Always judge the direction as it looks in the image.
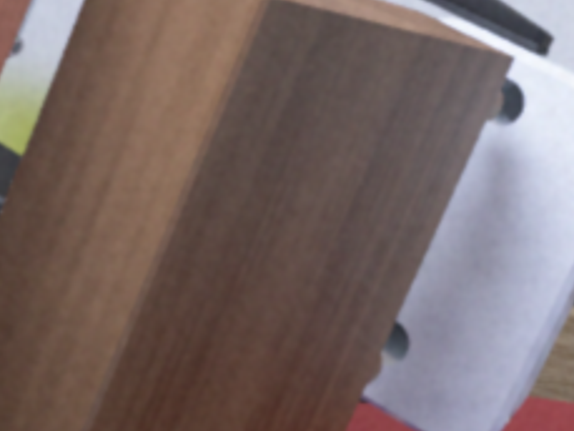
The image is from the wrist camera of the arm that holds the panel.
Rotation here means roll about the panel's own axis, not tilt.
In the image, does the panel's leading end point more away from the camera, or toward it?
away
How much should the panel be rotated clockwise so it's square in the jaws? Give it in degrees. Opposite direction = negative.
-27
